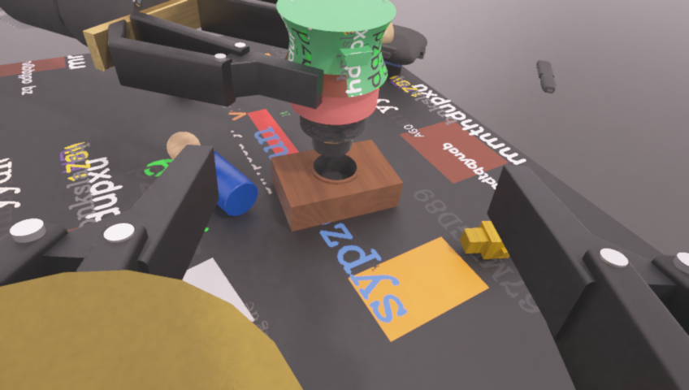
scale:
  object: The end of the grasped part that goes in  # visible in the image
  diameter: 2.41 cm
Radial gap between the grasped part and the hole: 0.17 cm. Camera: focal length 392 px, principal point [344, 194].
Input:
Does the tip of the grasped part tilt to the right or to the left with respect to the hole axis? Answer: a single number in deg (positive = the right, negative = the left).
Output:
1
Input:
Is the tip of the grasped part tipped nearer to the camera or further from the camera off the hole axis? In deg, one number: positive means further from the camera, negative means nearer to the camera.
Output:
2
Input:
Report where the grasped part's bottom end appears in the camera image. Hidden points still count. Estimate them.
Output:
[331, 145]
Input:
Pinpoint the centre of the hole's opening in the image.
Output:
[335, 165]
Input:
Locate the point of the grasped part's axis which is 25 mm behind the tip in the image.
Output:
[333, 109]
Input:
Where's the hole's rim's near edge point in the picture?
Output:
[334, 180]
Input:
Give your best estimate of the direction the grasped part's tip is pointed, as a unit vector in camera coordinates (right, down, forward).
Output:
[-0.05, 0.70, 0.71]
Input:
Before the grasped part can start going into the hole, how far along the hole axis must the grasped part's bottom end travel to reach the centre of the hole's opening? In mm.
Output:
15 mm
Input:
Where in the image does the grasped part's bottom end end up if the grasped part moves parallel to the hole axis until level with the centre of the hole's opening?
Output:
[330, 164]
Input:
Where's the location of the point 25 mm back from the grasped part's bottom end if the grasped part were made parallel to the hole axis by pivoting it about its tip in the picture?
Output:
[334, 109]
